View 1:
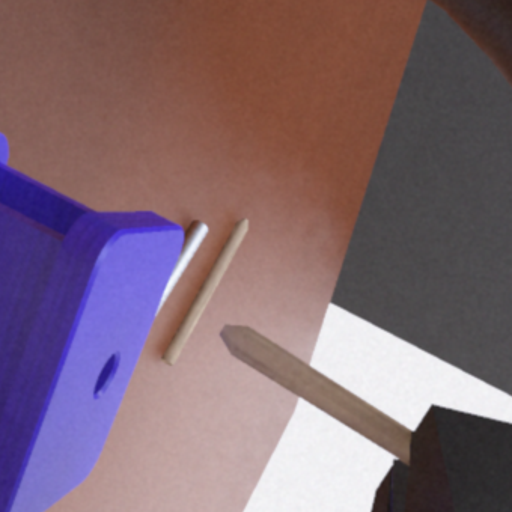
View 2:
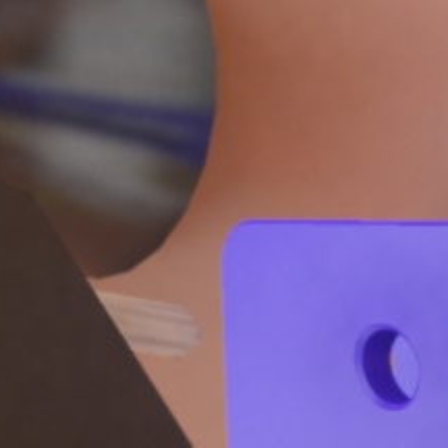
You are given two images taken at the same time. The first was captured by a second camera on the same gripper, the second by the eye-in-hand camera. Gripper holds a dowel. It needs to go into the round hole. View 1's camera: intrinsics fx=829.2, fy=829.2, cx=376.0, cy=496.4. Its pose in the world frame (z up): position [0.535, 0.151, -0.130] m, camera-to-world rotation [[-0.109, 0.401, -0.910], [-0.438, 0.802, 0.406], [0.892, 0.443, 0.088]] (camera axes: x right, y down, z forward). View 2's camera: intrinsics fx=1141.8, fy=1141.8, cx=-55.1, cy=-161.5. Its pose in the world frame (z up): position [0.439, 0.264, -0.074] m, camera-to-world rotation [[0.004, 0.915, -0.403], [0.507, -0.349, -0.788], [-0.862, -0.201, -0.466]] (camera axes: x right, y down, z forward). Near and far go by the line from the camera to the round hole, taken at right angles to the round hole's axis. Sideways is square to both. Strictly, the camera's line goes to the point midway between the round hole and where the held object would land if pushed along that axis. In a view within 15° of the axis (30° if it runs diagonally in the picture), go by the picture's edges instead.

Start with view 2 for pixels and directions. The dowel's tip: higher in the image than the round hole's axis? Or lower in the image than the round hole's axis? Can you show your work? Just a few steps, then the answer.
Leading end at (196, 334), round hole at (385, 366)
Gap along the axis ≈ 10.2 mm
Pushed straight in, it lands at (282, 334)
Its miss has a component of 32.8 px toward the top of the picture
Scale that way ≈ 12.9 px/mm
Offset = 32.8 / 12.9 = 2.5 mm
=> higher
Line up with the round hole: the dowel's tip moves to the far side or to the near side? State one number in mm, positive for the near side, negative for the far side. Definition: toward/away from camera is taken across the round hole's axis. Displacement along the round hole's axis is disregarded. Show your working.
View 2: leading end at (196, 334), round hole at (385, 366)
View 1: leading end at (221, 329), round hole at (107, 375)
Let g be the gap along the axis, d the offset away from view 2's camera, and s the offset downward in view 2
s ≈ -2.5 mm
In view 2 it looks 14.9 mm out along the axis: 0.65 g + 0.76 d + 0.01 s = 14.9
In view 1 it looks 9.2 mm out along the axis: 0.97 g - 0.11 d - 0.23 s = 9.2
Solving: g = 10.1 mm, d = 11.0 mm
=> 11.0
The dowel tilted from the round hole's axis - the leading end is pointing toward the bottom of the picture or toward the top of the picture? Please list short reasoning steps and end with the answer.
Leading end at (196, 334)
10 mm back along its center line: (114, 320)
If it were straight, that would be at (103, 334)
The difference has a component of 14.2 px toward the top of the picture
At about 13.38 px/mm, that's 14.2 / 13.38 = 1.1 mm
Its tail end leans asin(1.1 / 10) = 6° that way, so its leading end points toward the bottom of the picture
=> down
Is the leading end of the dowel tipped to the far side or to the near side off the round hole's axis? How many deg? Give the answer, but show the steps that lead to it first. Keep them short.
Leading end at (196, 334)
10 mm back along its center line: (114, 320)
If it were straight, that would be at (103, 334)
The difference has a component of 10.4 px to the near side
At about 7.61 px/mm, that's 10.4 / 7.61 = 1.4 mm
Its tail end leans asin(1.4 / 10) = 8° that way, so its leading end points to the far side
=> far side, 8°
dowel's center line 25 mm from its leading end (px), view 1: (394, 437)
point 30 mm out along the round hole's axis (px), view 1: (329, 485)
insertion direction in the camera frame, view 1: [-0.89, -0.44, -0.09]
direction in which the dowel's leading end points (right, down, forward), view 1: [-0.83, -0.50, -0.24]
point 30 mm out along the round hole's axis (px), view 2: (90, 372)
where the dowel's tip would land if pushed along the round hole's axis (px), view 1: (143, 289)
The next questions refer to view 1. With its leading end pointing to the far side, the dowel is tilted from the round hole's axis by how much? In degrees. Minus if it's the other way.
-9
